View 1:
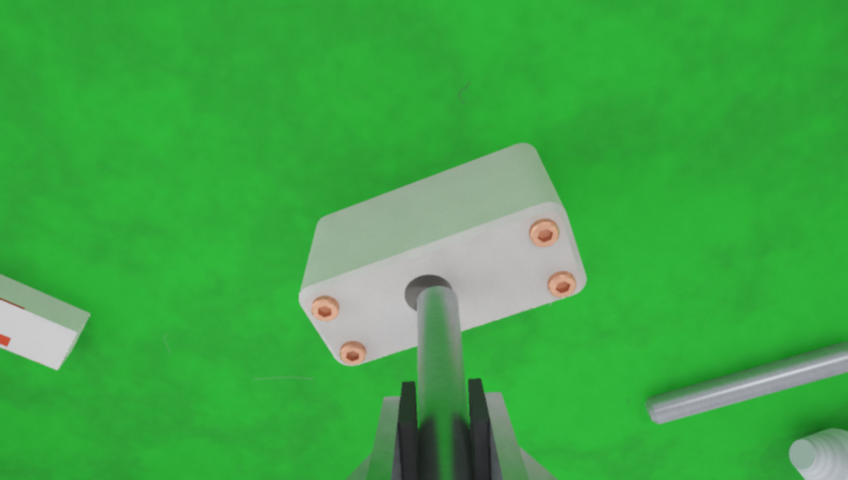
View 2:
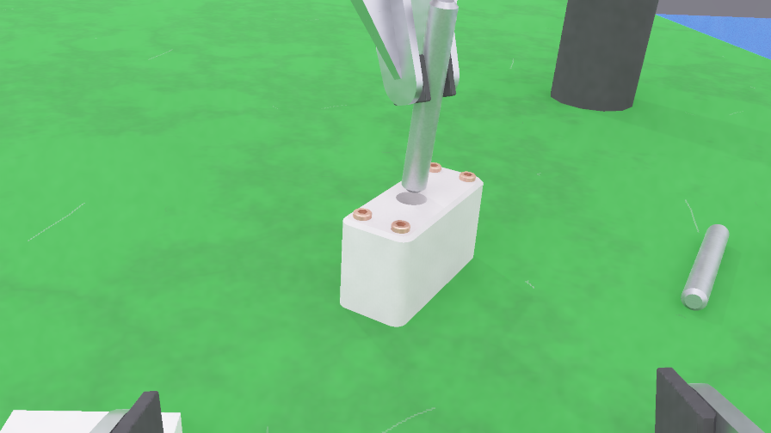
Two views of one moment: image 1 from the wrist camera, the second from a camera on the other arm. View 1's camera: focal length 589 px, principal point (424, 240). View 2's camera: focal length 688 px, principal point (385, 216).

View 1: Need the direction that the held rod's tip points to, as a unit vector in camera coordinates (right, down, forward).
[-0.02, -0.62, 0.79]

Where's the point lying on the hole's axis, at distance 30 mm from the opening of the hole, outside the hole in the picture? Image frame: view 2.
(418, 112)

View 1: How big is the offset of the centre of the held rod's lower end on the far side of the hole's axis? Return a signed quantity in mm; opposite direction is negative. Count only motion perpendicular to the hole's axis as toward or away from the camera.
-1.3

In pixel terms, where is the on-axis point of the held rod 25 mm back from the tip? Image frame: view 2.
(424, 121)

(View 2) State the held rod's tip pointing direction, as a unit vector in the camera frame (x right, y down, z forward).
[-0.12, 0.84, 0.53]

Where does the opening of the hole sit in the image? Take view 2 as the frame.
(411, 198)

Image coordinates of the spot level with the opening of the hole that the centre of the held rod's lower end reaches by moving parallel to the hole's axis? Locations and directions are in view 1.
(436, 289)

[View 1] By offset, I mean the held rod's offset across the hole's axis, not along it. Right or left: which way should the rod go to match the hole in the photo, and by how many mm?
Left, 1.8 mm

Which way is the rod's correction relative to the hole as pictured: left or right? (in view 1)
Left

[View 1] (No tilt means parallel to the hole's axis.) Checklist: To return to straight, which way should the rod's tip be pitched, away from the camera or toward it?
The tip should be pitched 7° away from the camera.

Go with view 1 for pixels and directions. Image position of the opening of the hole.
(428, 294)

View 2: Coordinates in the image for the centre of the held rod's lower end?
(413, 188)

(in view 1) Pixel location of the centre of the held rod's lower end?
(437, 296)

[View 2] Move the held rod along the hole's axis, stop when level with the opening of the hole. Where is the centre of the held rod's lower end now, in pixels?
(412, 195)

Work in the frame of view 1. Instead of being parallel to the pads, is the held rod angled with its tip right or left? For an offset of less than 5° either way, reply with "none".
none

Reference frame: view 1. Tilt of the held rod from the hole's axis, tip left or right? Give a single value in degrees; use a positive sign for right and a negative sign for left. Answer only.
+1
